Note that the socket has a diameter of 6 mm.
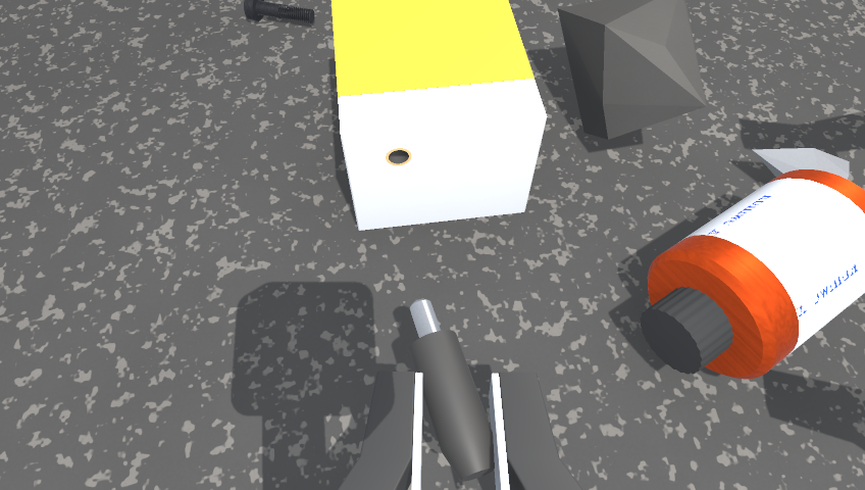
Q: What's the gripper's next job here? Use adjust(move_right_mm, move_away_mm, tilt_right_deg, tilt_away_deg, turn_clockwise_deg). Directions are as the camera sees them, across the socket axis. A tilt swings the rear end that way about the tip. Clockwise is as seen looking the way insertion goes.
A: adjust(-0.2, 0.0, -10, -1, 0)
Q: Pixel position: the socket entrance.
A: (398, 156)
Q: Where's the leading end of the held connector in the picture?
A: (419, 302)
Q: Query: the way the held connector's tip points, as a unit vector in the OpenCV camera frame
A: [-0.31, -0.81, 0.50]
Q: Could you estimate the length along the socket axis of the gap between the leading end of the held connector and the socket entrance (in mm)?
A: 48.0 mm
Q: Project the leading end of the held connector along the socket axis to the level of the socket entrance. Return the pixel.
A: (399, 156)
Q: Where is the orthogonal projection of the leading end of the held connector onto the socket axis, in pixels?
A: (418, 302)
